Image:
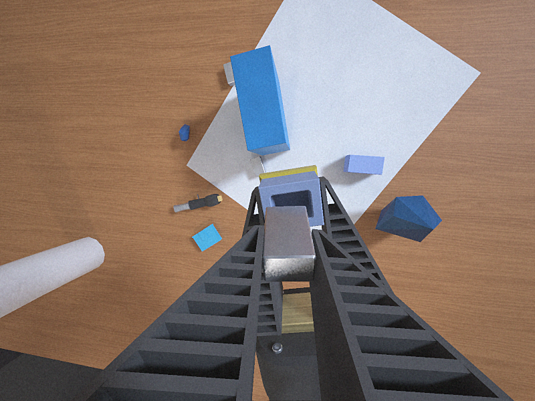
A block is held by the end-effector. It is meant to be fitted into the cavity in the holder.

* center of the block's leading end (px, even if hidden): (286, 217)
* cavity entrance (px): (291, 207)
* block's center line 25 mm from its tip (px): (288, 264)
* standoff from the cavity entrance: 4.3 mm
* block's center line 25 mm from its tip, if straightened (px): (286, 250)
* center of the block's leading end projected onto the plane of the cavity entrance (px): (286, 213)
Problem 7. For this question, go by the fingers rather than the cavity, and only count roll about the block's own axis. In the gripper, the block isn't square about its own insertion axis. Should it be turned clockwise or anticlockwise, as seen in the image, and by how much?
clockwise, 7°
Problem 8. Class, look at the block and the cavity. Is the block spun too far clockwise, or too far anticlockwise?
clockwise
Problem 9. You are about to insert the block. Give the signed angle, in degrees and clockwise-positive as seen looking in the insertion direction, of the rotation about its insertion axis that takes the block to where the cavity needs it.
-7°
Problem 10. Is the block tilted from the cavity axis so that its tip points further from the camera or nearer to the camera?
nearer
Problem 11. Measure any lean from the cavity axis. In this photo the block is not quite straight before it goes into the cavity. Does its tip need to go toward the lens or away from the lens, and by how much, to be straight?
Away from the lens, 13°
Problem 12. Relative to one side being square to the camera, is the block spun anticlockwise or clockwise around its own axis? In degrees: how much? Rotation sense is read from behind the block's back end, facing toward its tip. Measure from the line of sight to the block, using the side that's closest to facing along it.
clockwise, 2°
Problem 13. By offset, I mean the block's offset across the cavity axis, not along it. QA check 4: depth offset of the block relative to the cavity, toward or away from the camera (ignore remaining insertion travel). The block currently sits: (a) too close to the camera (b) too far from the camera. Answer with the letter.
b
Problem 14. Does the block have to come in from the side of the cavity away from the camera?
Yes
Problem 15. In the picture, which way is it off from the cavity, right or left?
left
